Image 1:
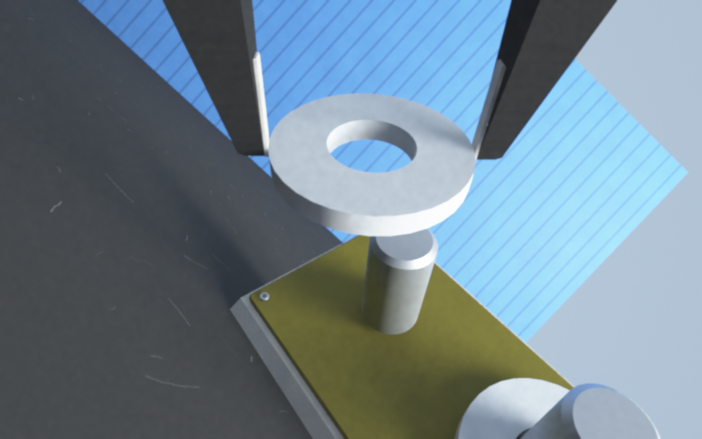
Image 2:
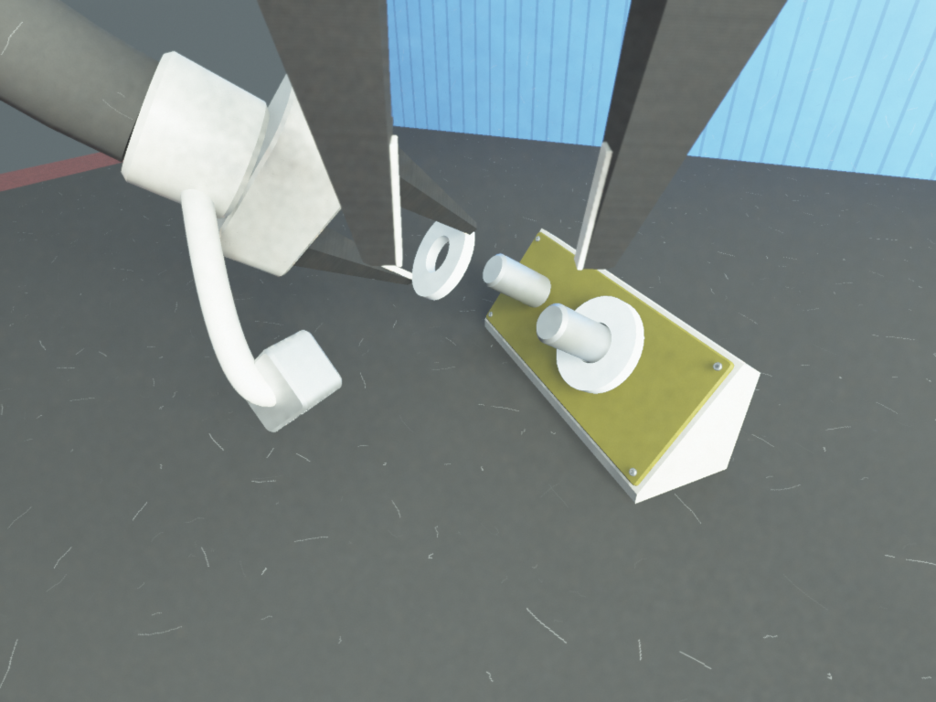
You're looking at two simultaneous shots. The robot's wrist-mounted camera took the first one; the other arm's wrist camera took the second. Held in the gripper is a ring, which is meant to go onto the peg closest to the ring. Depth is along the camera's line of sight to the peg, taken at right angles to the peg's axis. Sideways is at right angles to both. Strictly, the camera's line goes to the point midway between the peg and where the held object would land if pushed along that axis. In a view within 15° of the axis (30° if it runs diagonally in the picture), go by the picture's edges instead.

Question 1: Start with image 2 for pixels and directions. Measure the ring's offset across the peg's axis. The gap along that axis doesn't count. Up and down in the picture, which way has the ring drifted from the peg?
Down

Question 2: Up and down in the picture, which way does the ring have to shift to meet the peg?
Up

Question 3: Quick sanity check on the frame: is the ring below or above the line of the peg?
Below

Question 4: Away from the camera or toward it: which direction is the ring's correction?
Toward the camera.
